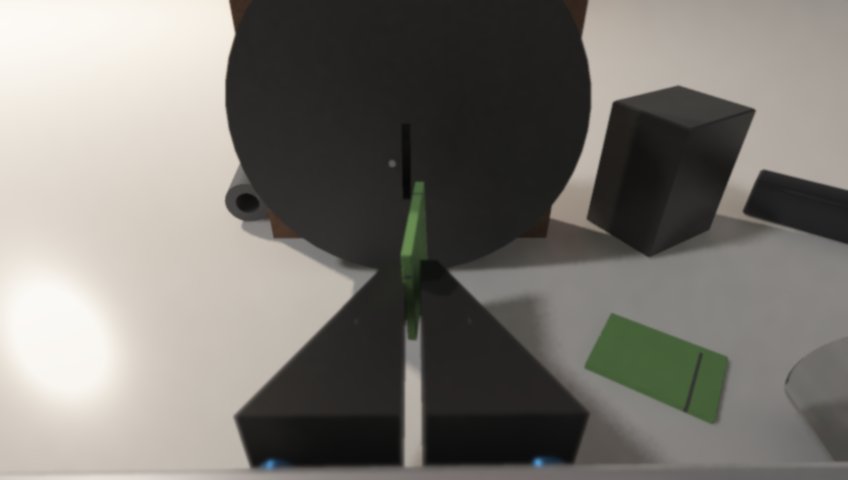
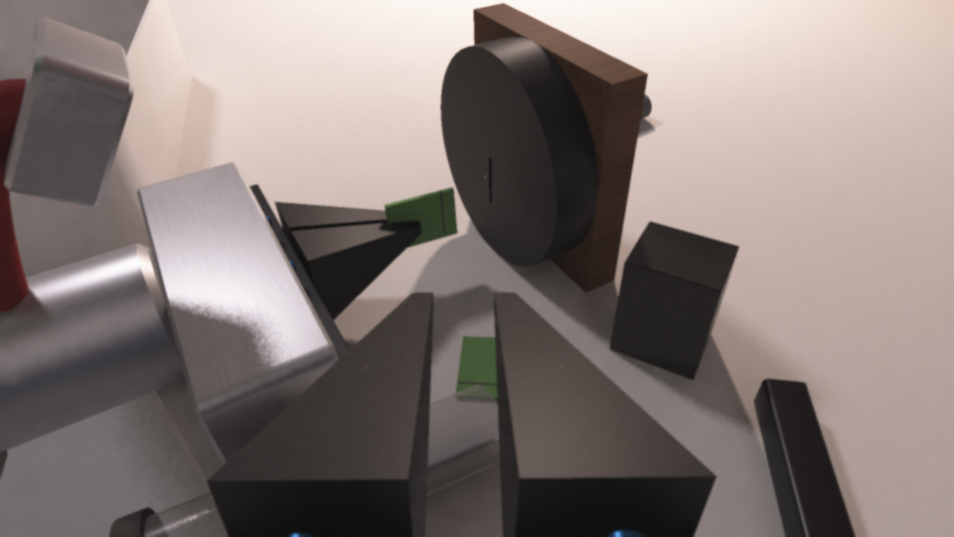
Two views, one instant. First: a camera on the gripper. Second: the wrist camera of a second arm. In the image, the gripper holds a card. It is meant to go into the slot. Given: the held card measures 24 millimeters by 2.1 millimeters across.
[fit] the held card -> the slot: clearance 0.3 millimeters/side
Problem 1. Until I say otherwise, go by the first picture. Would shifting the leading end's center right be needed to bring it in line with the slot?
No

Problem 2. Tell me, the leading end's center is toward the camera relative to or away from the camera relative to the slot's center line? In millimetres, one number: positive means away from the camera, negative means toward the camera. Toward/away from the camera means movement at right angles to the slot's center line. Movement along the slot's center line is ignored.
6.8

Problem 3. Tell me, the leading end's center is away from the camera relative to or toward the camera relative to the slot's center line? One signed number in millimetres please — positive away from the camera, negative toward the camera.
6.8

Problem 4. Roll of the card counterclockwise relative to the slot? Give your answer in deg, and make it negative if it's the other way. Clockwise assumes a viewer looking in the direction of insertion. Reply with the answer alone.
3

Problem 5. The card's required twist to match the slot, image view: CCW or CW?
CW

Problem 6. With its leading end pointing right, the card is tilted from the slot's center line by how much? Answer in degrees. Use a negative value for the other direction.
6

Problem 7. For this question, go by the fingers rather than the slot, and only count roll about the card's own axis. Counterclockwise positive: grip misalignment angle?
+3°

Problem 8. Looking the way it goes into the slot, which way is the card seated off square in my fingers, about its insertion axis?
Counterclockwise

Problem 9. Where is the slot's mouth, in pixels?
[406, 163]

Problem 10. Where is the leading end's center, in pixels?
[421, 221]

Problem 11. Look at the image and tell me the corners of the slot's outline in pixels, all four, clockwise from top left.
[401, 123], [410, 123], [410, 199], [402, 199]

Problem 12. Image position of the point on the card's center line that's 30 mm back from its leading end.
[410, 294]

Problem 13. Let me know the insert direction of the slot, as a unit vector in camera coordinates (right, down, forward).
[-0.02, -0.56, 0.83]

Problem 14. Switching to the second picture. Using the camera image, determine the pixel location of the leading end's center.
[455, 210]

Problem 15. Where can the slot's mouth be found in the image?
[490, 180]

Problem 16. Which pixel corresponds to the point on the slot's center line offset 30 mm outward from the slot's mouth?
[433, 199]

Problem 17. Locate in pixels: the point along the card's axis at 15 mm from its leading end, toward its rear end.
[424, 219]

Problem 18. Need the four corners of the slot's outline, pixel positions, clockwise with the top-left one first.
[488, 156], [491, 158], [492, 203], [489, 201]

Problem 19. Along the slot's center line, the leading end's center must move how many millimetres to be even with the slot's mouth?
21.4 mm

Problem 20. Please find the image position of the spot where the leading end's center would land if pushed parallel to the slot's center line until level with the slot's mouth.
[495, 197]

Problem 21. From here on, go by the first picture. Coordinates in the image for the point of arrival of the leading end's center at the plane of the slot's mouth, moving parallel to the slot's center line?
[420, 183]

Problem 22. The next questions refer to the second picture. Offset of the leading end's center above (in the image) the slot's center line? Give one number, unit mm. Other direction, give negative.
-8.0

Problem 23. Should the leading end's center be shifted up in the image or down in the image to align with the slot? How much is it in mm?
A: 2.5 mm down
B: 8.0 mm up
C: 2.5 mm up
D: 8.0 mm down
B
